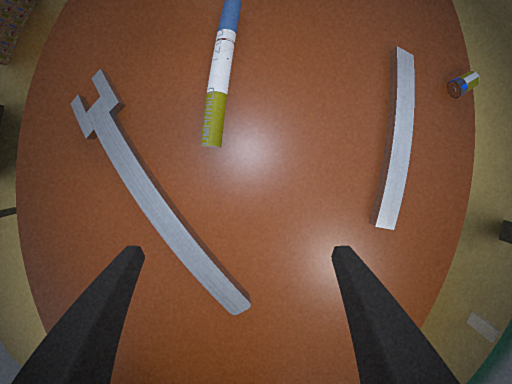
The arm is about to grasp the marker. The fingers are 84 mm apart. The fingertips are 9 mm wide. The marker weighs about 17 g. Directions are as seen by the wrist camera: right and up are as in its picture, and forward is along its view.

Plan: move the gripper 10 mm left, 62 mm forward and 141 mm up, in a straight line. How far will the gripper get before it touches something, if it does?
All the way

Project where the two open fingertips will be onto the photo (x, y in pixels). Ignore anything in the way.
(183, 55) and (284, 51)

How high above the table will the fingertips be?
8 mm

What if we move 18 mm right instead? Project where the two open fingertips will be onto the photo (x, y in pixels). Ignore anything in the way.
(178, 254) and (368, 248)

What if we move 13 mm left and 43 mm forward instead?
(157, 233) and (288, 233)

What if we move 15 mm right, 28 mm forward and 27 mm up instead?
(190, 191) and (341, 189)

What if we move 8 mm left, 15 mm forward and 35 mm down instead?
(151, 301) and (303, 306)

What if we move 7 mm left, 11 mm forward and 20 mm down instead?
(145, 281) and (308, 285)

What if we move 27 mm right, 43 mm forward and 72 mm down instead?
(222, 331) and (337, 325)

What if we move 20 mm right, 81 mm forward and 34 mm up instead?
(216, 183) and (322, 182)

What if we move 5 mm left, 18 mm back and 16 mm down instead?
(117, 298) and (331, 307)
